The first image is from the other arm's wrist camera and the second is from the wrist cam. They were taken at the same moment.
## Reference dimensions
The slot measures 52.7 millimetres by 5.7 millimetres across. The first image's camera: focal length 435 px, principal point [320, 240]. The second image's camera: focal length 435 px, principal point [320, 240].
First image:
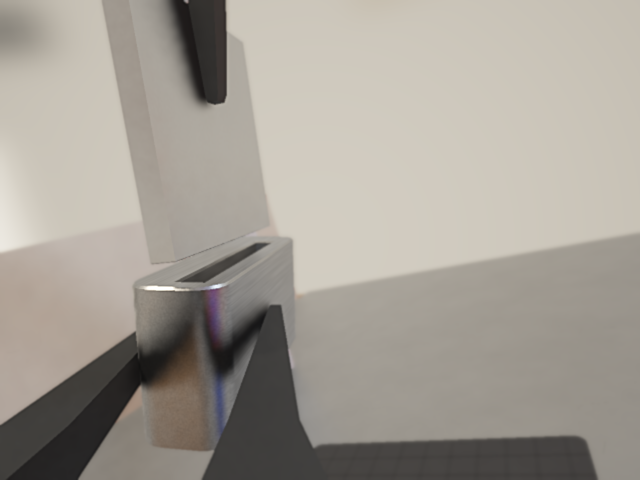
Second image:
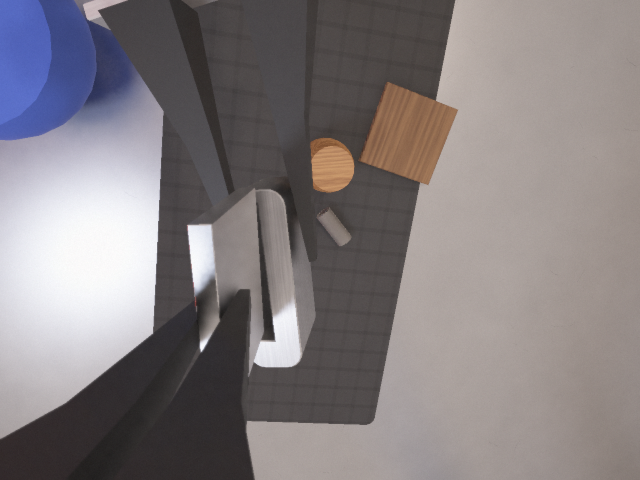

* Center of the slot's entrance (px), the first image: [235, 256]
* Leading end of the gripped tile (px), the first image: [224, 240]
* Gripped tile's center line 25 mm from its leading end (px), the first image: [207, 137]
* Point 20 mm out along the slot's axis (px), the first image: [231, 179]
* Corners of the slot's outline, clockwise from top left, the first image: [177, 281], [255, 241], [273, 241], [203, 282]
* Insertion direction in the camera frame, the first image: [0.02, 0.99, 0.15]
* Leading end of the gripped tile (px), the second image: [252, 262]
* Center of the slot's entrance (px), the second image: [258, 275]
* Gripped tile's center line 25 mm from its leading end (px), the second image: [236, 289]
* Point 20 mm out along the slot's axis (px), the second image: [241, 297]
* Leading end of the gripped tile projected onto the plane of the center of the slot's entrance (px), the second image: [256, 257]
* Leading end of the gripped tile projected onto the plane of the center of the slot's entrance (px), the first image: [225, 262]
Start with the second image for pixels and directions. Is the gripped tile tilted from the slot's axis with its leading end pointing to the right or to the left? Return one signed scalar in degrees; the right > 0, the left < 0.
-7
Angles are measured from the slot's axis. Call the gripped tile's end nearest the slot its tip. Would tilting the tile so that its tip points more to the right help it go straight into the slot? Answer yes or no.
yes
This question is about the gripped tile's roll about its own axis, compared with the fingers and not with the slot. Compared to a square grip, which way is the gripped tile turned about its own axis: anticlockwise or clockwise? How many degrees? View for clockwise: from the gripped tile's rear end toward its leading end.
0°
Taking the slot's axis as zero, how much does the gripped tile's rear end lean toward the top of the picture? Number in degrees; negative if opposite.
1
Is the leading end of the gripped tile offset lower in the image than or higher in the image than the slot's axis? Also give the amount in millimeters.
6.8 mm higher
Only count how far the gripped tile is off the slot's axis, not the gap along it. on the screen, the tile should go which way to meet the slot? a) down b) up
a
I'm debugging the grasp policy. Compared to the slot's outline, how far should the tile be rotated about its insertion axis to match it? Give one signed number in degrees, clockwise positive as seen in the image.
-4°
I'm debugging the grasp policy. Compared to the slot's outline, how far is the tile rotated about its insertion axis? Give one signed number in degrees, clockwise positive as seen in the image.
4°
